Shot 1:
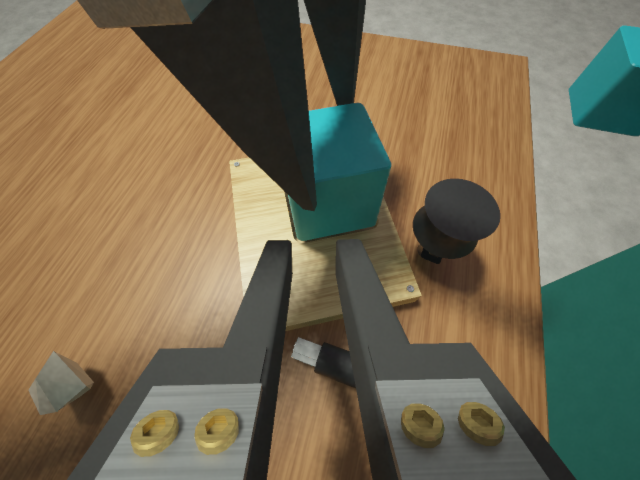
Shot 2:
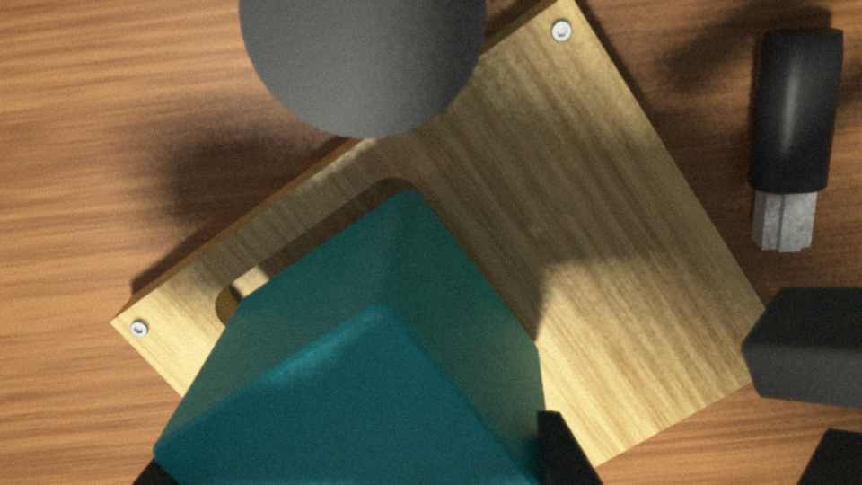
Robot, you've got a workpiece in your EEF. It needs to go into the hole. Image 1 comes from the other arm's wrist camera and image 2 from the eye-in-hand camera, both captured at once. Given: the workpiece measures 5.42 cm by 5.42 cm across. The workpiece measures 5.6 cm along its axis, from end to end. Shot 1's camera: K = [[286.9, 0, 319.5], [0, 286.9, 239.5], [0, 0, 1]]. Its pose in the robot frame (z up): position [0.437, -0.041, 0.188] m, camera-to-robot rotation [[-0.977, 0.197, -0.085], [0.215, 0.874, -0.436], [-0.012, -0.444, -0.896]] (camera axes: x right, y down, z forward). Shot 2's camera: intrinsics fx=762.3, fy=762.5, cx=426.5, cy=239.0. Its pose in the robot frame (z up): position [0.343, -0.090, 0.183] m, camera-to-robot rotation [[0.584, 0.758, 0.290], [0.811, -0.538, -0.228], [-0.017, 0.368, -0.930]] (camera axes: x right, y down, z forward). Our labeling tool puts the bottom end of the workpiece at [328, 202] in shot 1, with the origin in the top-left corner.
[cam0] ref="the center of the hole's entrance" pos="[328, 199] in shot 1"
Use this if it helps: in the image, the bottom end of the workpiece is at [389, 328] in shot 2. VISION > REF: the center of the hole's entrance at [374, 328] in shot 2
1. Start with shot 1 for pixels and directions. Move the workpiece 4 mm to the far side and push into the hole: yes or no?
No. Tilt the workpiece's tail end 3° to the near side, pivoting on its leading end. Then make that move, and slide it straight in.
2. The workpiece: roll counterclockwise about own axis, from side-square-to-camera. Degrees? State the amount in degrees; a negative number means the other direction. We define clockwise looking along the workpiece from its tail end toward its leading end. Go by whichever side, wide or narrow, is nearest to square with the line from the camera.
+14
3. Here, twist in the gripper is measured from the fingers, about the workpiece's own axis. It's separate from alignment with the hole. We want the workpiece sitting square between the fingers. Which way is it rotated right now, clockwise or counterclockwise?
Right now it's rotated counterclockwise, by 31°.
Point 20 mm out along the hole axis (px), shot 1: [328, 182]
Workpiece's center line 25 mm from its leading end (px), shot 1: [328, 178]
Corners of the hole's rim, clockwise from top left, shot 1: [280, 175], [357, 161], [381, 227], [294, 244]
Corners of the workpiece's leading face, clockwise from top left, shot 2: [239, 303], [411, 187], [539, 353], [370, 449]
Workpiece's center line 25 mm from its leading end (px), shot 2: [377, 388]
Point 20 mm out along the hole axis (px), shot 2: [367, 371]
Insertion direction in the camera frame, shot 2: [0.02, -0.37, 0.93]
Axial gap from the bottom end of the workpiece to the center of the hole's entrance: 3 mm
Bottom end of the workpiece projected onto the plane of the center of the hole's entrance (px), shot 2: [390, 322]
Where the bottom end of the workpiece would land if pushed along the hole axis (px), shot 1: [328, 204]
